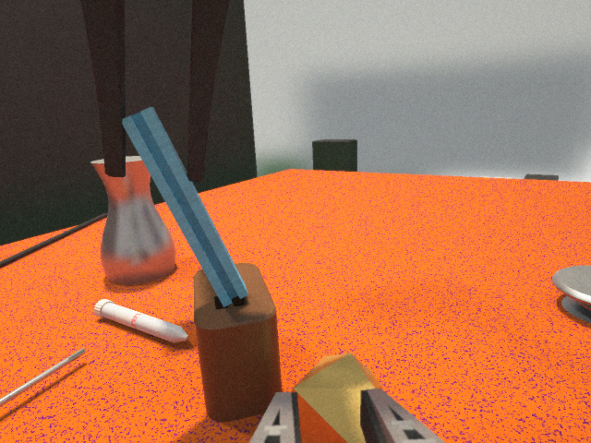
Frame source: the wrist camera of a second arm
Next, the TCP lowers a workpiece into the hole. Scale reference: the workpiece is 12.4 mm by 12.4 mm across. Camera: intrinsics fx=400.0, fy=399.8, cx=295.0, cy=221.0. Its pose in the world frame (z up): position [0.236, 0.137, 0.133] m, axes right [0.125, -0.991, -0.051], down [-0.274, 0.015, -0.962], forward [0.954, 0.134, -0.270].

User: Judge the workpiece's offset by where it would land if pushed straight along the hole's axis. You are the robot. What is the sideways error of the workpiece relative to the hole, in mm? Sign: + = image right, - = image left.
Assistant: +2.4 mm

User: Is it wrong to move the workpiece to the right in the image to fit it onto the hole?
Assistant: Yes

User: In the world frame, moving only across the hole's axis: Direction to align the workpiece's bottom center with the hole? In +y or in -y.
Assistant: +y

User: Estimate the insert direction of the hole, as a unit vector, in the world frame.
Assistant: [0.00, 0.00, -1.00]

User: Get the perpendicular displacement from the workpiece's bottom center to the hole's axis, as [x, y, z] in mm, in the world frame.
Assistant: [-0.7, 2.3, 0.0]

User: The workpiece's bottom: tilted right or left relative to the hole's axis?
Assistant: right

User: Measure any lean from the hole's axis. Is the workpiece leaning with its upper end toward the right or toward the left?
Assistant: Its upper end is leaning toward the left.

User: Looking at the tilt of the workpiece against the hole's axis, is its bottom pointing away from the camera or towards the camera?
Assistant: away

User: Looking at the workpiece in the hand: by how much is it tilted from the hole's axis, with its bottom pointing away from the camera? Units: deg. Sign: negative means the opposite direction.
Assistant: 2

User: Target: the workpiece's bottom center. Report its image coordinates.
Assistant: [234, 295]

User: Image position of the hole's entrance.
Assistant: [230, 300]

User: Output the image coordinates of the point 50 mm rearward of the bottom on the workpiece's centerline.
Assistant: [185, 202]

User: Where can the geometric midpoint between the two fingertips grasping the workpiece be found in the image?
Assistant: [156, 177]

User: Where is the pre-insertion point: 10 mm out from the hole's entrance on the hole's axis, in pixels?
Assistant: [228, 280]

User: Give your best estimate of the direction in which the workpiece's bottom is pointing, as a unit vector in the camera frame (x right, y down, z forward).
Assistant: [0.38, 0.86, 0.34]

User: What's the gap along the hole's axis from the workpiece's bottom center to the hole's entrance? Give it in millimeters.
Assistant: 2.3 mm

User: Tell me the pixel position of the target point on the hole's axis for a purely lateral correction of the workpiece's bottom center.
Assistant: [229, 295]

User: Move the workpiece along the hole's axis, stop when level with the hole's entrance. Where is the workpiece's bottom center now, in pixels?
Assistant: [235, 299]
